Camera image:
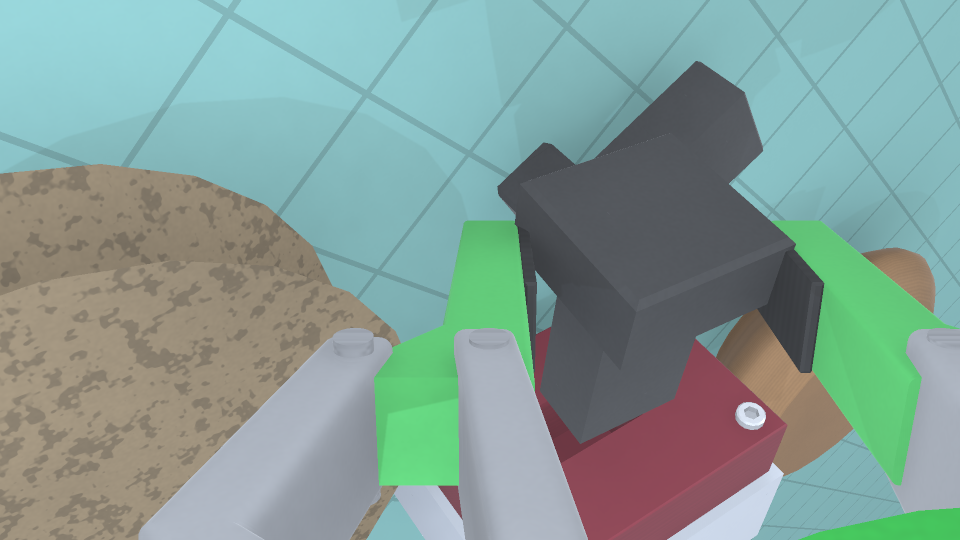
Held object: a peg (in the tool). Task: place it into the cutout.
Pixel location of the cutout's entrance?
(581,415)

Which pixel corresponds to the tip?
(606,396)

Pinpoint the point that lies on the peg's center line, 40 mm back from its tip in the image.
(648,239)

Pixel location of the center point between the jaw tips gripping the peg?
(640,260)

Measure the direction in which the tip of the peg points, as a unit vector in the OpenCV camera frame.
[-0.07, 0.70, 0.71]

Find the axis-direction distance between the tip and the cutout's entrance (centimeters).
2.06 cm

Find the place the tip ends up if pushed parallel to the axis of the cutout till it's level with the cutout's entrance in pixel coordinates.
(596,457)

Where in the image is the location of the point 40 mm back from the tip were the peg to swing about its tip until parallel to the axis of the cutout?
(631,242)

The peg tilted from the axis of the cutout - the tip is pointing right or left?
Left

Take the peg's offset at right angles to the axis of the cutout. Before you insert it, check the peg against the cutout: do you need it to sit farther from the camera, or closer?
Farther

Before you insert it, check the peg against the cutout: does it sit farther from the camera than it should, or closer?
Closer

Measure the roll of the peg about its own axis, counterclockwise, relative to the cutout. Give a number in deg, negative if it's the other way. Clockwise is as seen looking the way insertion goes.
-3

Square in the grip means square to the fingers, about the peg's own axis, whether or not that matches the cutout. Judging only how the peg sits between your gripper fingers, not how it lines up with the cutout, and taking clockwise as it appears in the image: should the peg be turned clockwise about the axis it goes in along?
Yes

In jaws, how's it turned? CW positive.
-30°

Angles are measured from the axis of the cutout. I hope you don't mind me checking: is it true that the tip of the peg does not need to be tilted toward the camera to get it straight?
Yes

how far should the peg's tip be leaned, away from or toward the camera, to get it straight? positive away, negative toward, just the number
+2°
